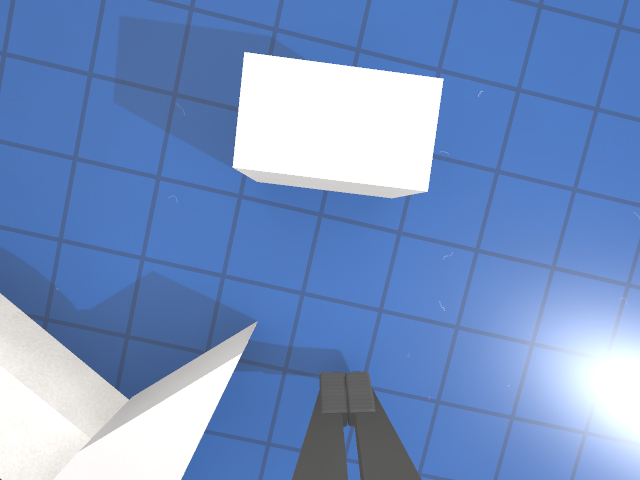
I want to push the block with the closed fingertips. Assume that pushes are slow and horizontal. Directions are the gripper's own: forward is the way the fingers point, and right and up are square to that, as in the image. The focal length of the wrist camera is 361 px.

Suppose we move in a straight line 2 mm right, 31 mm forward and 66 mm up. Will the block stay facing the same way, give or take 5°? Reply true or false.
false

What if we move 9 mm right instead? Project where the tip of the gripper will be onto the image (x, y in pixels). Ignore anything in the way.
(370, 378)

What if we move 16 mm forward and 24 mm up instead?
(342, 293)
